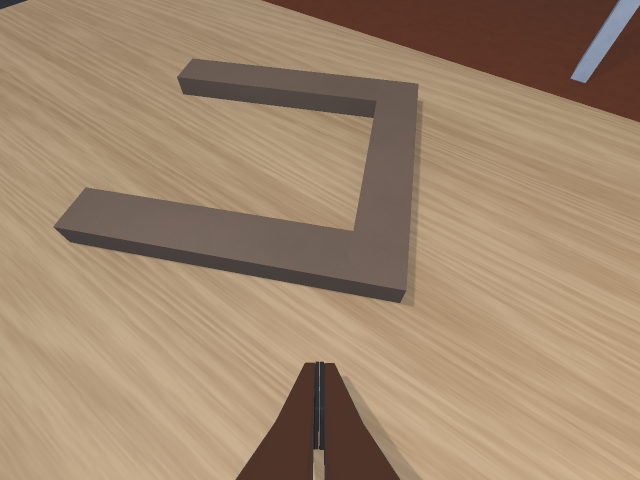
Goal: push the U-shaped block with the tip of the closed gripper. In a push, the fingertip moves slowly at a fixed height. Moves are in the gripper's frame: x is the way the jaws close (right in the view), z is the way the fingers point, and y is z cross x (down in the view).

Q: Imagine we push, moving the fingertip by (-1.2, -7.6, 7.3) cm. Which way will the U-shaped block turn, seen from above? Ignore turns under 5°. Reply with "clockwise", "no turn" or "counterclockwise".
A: no turn

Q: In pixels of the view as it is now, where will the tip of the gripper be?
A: (300, 175)

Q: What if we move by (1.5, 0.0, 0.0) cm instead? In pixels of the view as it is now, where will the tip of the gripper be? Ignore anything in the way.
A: (358, 379)

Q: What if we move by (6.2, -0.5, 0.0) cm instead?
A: (487, 369)
